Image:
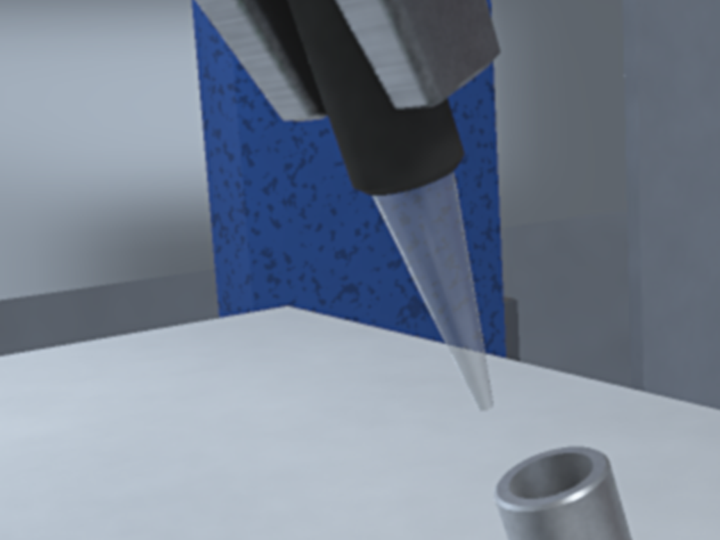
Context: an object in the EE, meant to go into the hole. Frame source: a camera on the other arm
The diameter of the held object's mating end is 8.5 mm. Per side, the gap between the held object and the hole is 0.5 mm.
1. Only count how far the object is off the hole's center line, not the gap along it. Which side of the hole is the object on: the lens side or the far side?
the far side

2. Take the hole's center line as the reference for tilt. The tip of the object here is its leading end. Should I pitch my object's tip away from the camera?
No.

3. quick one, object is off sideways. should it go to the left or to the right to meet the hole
to the right

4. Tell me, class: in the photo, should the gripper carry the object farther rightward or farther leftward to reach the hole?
It should carry it farther rightward.

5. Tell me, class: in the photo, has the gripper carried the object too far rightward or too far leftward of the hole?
It has carried it too far leftward.
